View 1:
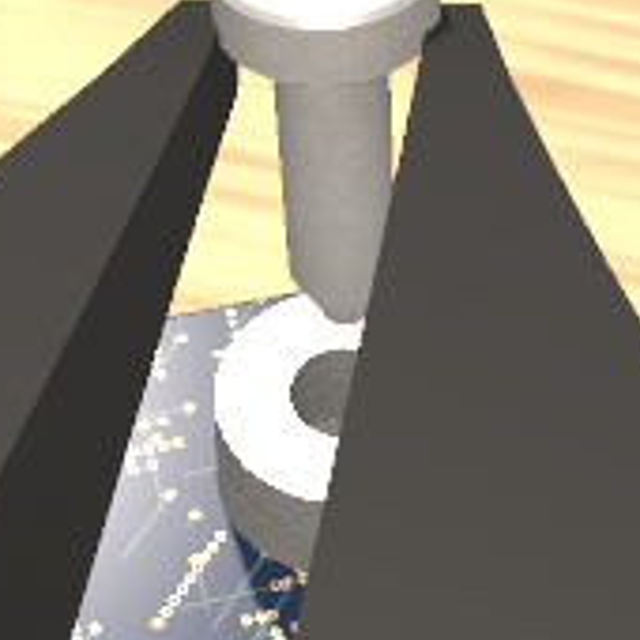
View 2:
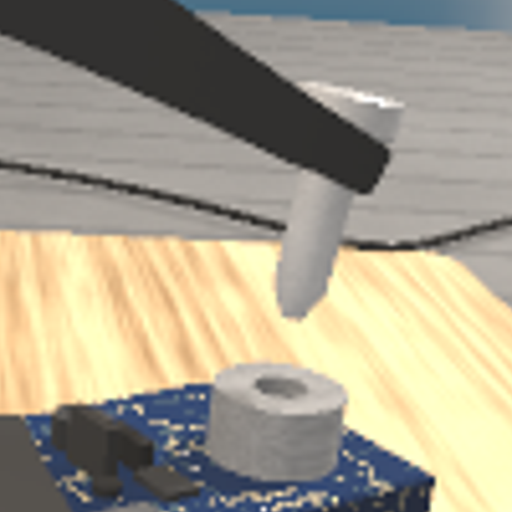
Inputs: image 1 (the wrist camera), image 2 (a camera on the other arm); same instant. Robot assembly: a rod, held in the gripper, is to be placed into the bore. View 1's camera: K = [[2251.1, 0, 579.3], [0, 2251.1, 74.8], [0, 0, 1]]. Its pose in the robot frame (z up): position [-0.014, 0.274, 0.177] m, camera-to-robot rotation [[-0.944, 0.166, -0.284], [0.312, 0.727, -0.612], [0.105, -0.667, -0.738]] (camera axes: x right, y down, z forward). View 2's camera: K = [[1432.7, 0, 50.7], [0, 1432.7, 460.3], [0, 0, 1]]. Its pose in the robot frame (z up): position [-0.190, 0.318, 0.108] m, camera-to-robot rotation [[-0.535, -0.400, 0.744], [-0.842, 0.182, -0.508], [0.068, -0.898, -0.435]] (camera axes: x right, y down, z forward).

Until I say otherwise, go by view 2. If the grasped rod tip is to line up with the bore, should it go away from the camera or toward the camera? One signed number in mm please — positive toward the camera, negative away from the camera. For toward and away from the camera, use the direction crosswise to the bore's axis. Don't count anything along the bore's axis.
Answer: 0.0

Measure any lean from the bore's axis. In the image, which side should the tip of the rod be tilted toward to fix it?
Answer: Right

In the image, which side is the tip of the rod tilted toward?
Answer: Left

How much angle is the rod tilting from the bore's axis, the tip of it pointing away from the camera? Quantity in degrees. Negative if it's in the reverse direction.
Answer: -9

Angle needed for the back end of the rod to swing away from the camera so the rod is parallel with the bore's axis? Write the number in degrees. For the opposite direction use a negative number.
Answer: -9

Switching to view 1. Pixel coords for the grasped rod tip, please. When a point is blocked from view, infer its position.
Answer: (346, 310)

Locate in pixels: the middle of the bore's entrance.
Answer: (342, 392)

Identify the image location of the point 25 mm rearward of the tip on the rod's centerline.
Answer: (330, 50)

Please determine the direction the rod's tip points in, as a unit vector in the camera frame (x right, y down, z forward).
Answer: [-0.02, 0.78, 0.62]

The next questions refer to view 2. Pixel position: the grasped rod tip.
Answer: (291, 318)

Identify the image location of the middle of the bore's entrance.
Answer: (280, 387)

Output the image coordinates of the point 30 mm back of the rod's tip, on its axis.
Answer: (345, 115)

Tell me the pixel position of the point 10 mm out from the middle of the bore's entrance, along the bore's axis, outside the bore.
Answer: (290, 325)

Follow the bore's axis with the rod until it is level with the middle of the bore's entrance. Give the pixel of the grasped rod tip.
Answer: (280, 387)

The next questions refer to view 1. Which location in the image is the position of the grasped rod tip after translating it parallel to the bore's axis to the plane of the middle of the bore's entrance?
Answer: (342, 392)
